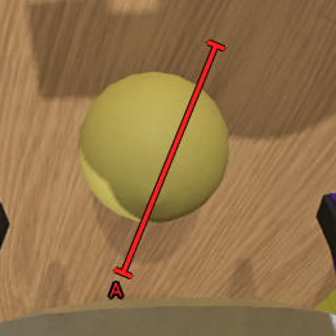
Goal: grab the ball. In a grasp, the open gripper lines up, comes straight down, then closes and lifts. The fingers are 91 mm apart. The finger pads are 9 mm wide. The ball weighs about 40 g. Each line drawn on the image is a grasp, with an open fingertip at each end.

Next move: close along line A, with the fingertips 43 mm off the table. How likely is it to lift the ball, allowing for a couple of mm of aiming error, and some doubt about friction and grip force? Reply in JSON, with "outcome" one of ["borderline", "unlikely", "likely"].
{"outcome": "unlikely"}
